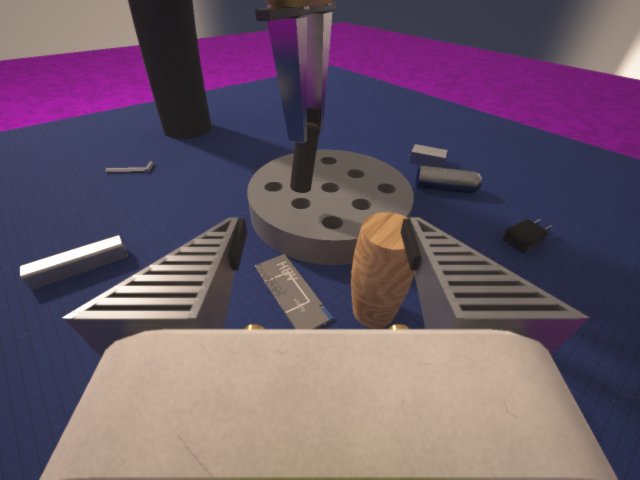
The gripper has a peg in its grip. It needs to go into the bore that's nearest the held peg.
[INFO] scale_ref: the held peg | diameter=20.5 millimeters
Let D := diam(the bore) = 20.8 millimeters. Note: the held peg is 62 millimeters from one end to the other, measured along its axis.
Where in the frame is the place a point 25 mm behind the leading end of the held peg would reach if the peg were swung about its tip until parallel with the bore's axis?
(299, 166)
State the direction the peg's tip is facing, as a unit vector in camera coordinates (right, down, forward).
[-0.15, 0.87, 0.46]
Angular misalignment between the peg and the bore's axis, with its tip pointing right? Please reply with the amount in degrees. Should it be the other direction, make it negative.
-8
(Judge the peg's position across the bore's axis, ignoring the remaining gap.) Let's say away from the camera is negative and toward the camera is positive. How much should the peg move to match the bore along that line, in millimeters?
-10 mm
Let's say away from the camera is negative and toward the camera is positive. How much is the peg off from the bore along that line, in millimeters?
+10 mm
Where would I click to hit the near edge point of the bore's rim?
(301, 209)
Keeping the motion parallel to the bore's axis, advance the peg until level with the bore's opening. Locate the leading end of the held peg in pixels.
(300, 208)
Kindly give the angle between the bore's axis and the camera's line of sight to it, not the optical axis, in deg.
55
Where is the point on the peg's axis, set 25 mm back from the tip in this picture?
(303, 164)
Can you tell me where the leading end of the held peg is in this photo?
(300, 189)
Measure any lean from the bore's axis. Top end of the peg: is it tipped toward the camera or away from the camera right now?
away
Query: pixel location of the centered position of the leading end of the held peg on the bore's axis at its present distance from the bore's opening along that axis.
(300, 184)
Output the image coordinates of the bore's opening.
(301, 203)
